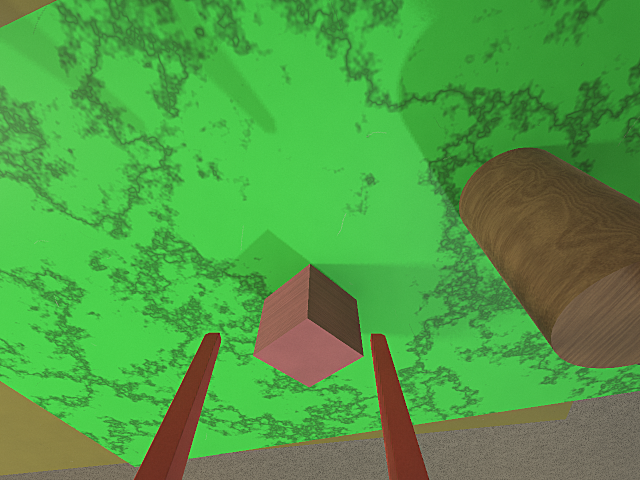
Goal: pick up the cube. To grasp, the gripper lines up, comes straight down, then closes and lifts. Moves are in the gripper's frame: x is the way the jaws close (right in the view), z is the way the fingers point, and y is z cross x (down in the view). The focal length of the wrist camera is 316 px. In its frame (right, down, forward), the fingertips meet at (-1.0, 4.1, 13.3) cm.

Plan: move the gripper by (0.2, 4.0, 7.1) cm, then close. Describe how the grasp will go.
It slips out as the fingers close.

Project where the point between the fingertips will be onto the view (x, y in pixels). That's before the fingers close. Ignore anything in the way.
(308, 289)
